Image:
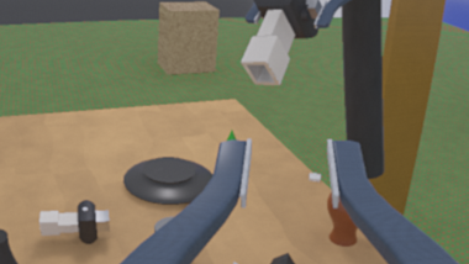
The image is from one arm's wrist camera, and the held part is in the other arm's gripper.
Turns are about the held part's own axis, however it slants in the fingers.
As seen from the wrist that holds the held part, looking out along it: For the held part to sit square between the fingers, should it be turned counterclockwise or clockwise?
counterclockwise
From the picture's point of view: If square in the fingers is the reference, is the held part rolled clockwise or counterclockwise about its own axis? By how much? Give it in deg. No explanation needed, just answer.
9 degrees counterclockwise
